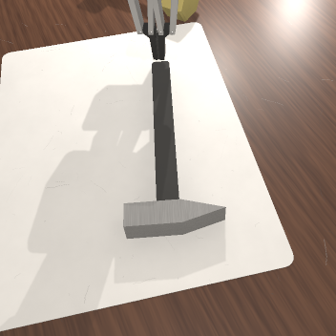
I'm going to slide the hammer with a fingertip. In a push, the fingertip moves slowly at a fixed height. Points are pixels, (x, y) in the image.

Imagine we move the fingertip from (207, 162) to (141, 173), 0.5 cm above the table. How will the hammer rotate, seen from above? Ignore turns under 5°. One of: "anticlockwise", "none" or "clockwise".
anticlockwise
